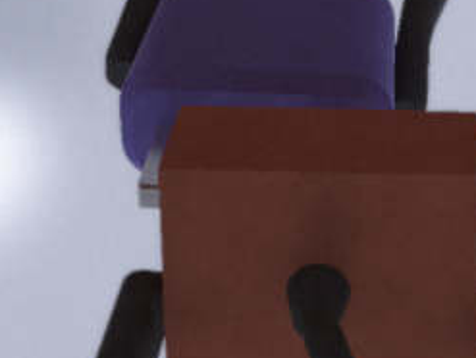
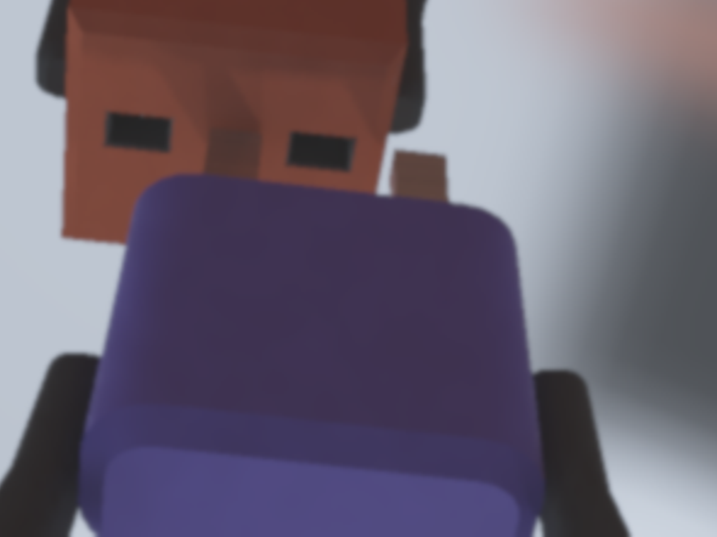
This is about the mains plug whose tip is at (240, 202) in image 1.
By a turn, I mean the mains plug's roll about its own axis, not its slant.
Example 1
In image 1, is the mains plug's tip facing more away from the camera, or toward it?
toward
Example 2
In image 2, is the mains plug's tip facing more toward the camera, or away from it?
away
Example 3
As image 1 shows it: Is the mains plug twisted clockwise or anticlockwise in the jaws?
anticlockwise
